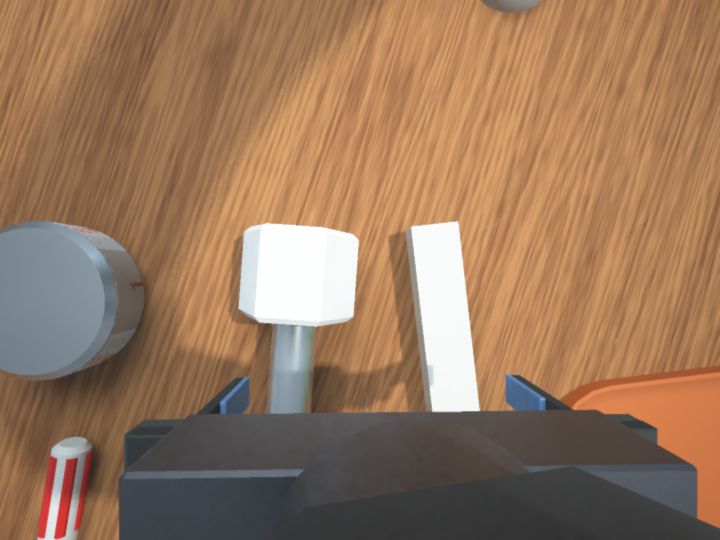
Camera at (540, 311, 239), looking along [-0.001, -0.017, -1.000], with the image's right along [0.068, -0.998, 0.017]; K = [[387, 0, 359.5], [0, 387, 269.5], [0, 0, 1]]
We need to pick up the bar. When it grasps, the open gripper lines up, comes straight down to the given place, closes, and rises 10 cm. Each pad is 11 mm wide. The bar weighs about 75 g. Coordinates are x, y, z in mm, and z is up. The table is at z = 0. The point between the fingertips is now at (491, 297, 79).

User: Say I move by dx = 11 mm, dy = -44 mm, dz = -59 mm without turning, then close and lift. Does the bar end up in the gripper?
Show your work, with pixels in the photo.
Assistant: Open fingertips: (357, 343) and (542, 342)
Their height above the table: 20 mm
Way in: clear.
The fingers overlap it by 4 mm from their tips.
Width at the pads: 26 mm
Once gripped, the pads press on it about 5° from head-on.
Weight: about 75 g
Center of mass: (442, 336), 3 mm horizontally from the middle of where it's gripped
The pads can hold that.
Answer: Yes.

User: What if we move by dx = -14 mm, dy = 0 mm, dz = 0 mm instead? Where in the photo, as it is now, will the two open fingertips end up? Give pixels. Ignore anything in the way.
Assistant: (247, 424) and (502, 421)

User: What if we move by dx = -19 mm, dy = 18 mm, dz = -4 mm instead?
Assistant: (206, 429) and (455, 426)

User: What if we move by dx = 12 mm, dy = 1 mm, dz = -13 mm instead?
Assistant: (256, 354) and (492, 352)

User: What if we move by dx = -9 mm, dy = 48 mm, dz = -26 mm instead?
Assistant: (161, 385) and (383, 383)
